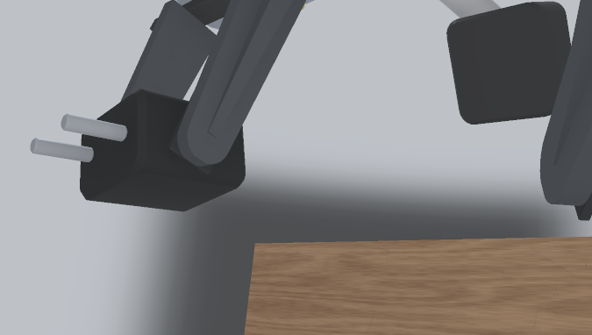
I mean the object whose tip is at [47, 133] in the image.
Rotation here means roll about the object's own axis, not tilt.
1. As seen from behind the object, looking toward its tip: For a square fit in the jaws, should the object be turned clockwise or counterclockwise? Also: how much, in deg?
counterclockwise, 11°
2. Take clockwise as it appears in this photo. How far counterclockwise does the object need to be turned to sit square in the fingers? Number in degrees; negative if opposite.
-11
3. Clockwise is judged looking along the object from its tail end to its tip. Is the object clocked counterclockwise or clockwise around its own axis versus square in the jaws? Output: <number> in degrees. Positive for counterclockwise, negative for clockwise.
-11
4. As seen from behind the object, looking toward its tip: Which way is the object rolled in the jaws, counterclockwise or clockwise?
clockwise
